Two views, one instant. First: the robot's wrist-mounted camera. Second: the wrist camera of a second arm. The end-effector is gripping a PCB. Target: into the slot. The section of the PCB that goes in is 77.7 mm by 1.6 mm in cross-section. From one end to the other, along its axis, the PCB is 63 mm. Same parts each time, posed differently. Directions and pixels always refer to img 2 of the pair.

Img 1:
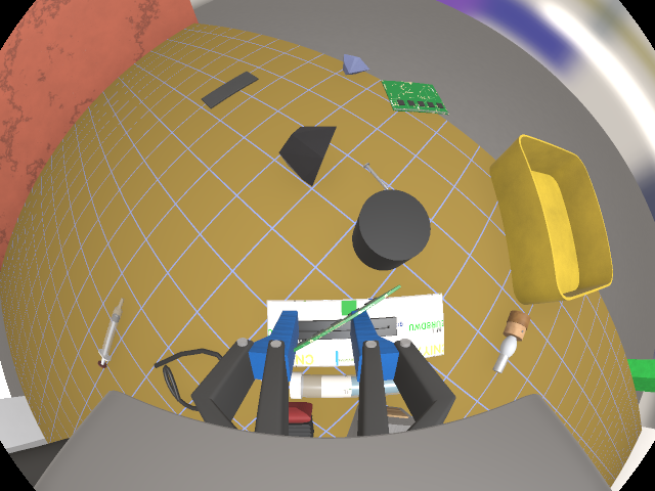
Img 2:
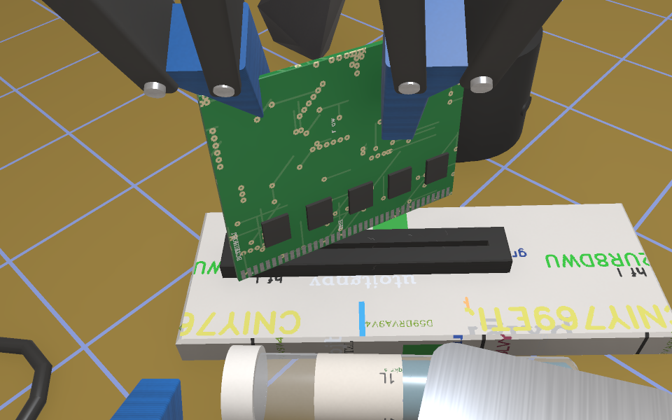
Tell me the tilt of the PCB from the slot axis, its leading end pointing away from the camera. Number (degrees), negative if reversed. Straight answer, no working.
-4.4
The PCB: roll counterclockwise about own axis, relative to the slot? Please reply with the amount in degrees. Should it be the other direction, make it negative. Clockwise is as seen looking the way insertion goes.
29.3
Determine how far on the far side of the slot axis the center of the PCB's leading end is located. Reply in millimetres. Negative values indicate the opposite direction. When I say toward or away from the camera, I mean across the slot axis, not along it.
3.4
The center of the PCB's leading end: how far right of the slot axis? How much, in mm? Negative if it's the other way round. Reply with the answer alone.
-3.9
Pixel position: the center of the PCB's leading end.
(351, 233)
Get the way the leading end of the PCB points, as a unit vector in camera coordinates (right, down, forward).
[0.04, 0.75, 0.66]

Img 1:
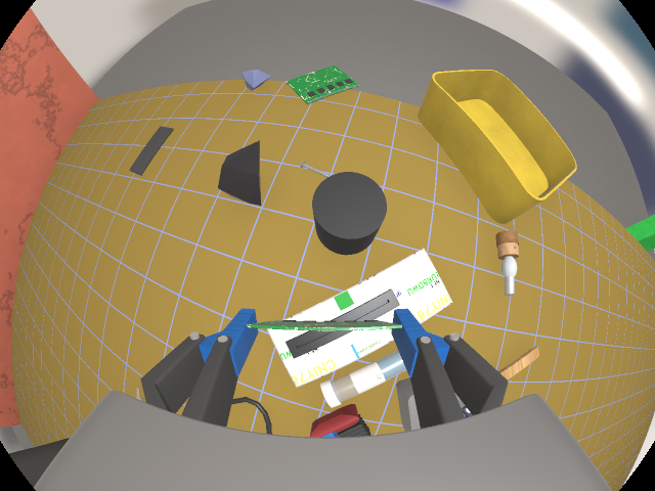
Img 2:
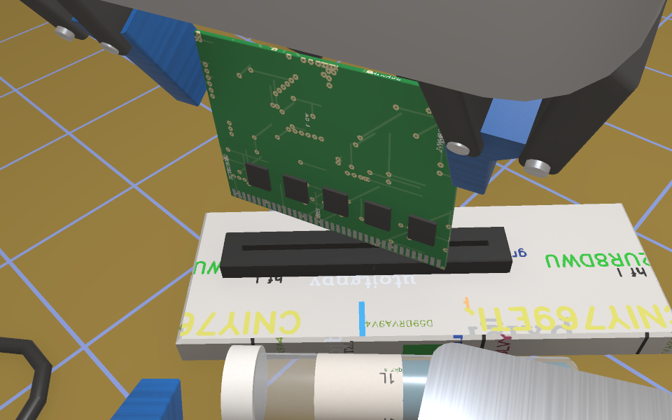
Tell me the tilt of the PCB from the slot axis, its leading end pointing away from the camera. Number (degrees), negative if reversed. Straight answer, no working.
0.0
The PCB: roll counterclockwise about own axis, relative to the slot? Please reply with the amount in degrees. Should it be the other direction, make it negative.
-26.5
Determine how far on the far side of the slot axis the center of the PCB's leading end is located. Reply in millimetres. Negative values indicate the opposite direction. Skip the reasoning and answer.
7.6
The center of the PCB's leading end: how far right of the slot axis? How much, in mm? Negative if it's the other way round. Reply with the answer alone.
-10.3
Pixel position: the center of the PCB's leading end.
(331, 228)
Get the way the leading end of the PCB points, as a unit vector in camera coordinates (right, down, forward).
[0.04, 0.70, 0.71]

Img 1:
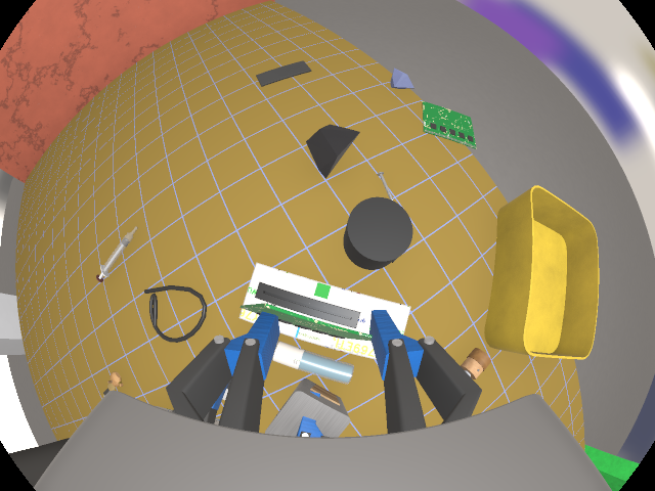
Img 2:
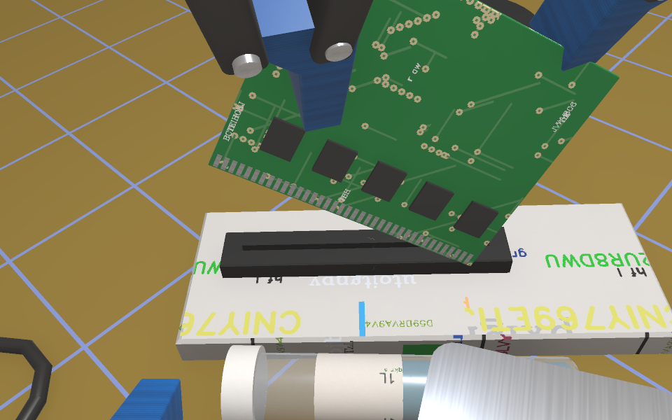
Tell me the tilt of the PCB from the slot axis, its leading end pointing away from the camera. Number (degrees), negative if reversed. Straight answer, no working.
-12.2
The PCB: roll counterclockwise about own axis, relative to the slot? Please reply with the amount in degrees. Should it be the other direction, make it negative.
0.0
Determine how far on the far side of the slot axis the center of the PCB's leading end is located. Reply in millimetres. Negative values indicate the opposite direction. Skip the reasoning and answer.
-14.7
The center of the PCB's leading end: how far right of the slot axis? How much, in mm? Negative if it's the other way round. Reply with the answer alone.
-4.6
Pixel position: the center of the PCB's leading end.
(347, 217)
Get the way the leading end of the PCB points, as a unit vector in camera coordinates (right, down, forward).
[-0.44, 0.75, 0.50]

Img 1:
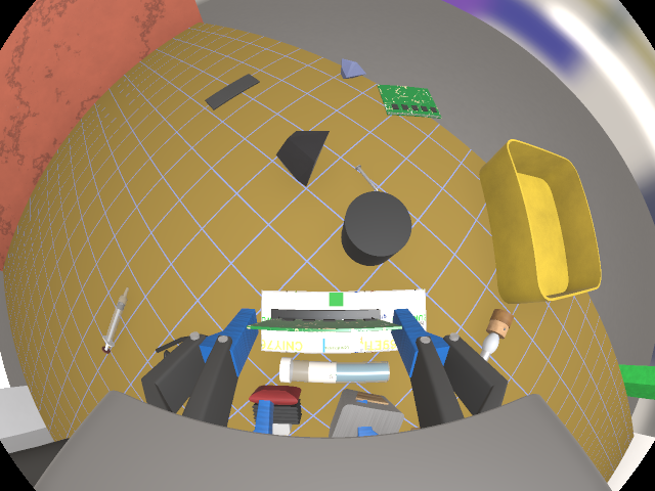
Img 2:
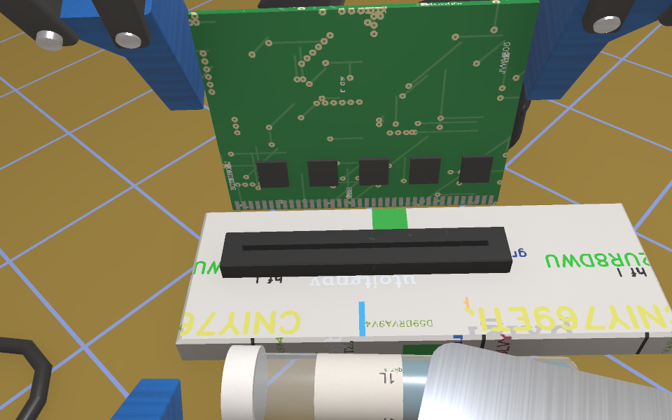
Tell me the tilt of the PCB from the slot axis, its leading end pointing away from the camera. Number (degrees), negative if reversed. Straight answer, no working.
0.0
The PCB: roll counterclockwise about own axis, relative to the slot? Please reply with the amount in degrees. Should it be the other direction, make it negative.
0.0
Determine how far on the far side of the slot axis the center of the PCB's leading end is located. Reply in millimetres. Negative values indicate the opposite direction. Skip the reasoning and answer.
0.0
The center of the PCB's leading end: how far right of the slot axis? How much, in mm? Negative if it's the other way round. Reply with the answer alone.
0.0
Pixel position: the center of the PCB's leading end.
(363, 206)
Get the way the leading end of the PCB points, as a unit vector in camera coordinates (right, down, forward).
[0.04, 0.70, 0.71]
